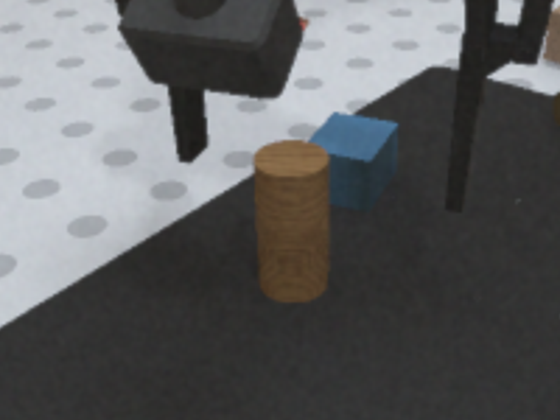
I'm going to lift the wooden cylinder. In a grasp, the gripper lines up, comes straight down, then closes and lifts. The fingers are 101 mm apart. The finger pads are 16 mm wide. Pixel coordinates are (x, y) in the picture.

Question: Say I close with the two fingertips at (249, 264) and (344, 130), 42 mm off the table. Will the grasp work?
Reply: Yes.
